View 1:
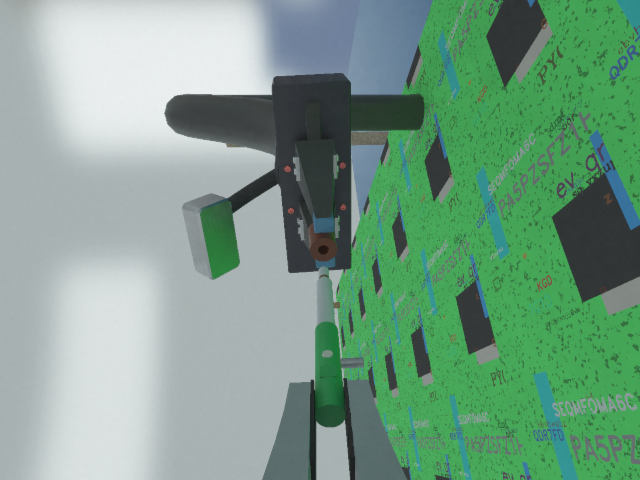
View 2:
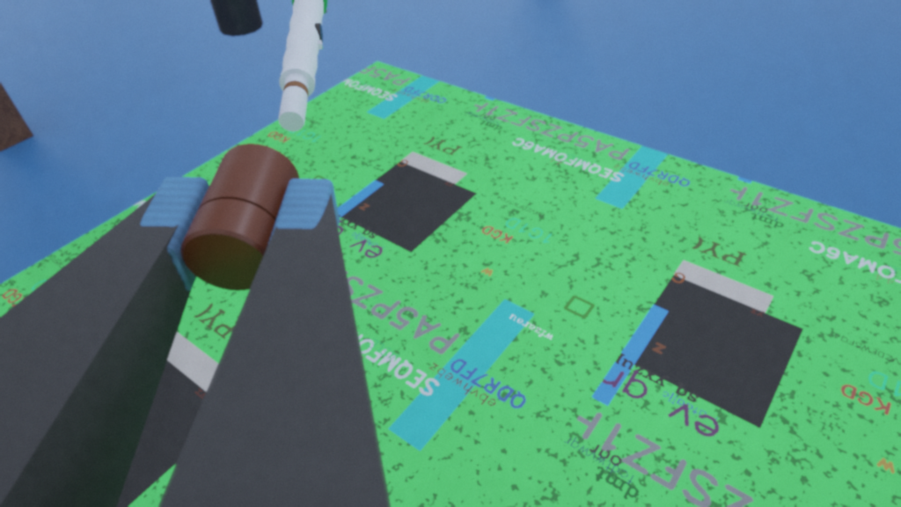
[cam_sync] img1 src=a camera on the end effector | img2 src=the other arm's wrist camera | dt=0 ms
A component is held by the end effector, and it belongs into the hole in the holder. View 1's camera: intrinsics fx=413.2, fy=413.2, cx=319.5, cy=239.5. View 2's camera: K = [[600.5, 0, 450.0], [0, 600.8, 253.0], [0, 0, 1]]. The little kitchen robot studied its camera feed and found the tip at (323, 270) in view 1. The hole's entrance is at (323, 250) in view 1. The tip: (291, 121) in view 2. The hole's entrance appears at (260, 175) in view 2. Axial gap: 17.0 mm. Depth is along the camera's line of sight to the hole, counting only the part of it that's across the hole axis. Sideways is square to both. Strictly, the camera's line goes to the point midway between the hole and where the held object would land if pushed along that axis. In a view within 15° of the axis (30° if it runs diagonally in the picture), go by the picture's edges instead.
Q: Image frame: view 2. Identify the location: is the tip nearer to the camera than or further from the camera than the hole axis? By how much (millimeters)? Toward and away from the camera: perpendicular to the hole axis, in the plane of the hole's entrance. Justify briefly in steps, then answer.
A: View 2: tip at (291, 121), hole at (260, 175)
View 1: tip at (323, 270), hole at (323, 250)
Let g be the gap along the axis, d the offset away from view 2's camera, and s the offset to the right in view 2
s ≈ 1.9 mm
In view 2 it looks 13.3 mm out along the axis: 0.68 g - 0.74 d + 0.01 s = 13.3
In view 1 it looks -1.6 mm across the axis (right is positive): 0.92 d + 0.38 s = -1.6
Solving: g = 16.8 mm, d = -2.5 mm
Answer: 2.5 mm nearer
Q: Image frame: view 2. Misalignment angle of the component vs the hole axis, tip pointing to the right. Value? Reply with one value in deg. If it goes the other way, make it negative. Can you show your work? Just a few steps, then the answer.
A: Tip at (291, 121)
50 mm back along its center line: (308, 9)
If it were straight, that would be at (329, 18)
The difference has a component of 23.2 px to the left
At about 3.89 px/mm, that's 23.2 / 3.89 = 6.0 mm
Its rear end leans asin(6.0 / 50) = 7° that way, so its tip points to the right
Answer: 7
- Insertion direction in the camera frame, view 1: [-0.07, -0.48, 0.87]
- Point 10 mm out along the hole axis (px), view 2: (272, 145)
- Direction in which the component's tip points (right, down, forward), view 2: [0.08, 0.75, -0.66]
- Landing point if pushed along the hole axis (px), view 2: (273, 170)
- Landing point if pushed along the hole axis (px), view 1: (321, 254)
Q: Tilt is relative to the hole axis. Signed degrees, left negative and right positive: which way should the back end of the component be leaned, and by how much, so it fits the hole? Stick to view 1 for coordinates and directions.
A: +2°
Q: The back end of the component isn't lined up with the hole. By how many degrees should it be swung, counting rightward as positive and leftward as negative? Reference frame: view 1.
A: +2°
